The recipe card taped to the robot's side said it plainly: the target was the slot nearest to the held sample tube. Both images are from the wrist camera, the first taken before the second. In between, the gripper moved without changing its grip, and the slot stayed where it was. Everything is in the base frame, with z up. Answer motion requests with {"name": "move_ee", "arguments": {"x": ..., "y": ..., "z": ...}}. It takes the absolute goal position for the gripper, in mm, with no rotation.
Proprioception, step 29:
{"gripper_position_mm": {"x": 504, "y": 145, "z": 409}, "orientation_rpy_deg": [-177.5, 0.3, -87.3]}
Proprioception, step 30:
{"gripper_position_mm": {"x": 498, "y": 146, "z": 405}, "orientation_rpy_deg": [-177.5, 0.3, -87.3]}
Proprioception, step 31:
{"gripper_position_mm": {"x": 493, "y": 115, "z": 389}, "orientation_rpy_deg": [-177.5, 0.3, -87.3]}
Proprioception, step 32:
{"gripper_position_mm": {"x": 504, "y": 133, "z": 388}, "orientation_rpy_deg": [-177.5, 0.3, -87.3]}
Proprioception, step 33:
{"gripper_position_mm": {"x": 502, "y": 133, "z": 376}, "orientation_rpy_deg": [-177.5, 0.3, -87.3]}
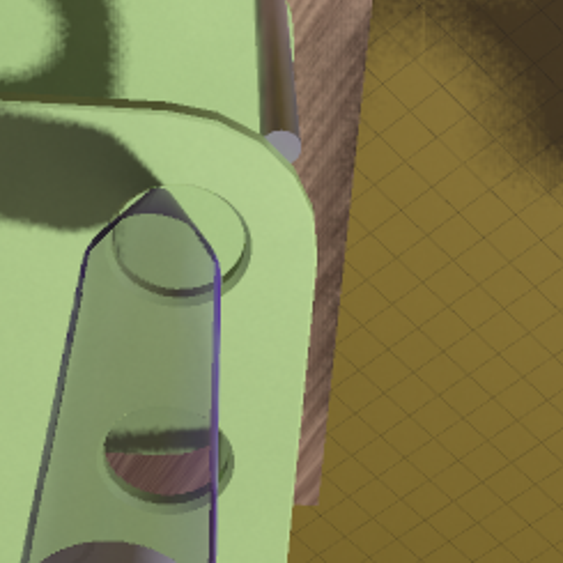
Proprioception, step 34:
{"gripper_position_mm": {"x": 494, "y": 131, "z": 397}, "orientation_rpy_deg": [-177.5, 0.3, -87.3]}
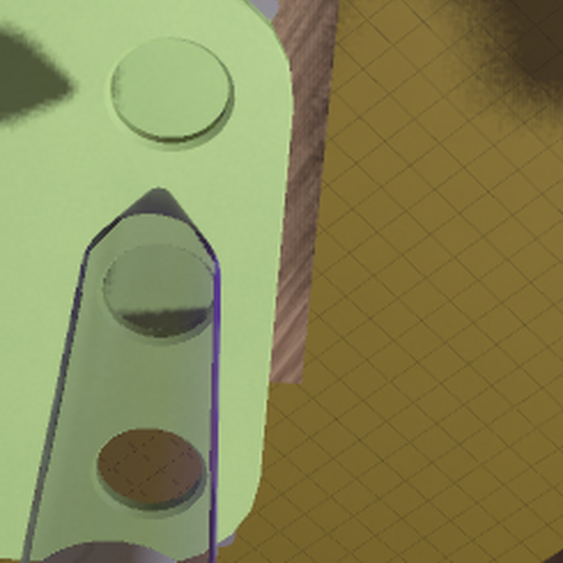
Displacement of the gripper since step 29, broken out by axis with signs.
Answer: {"x": -10, "y": -14, "z": -12}
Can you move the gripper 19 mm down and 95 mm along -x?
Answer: {"name": "move_ee", "arguments": {"x": 399, "y": 131, "z": 378}}
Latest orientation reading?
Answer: [-177.5, 0.3, -87.3]
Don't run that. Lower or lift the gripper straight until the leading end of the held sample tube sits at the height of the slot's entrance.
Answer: {"name": "move_ee", "arguments": {"x": 494, "y": 131, "z": 375}}
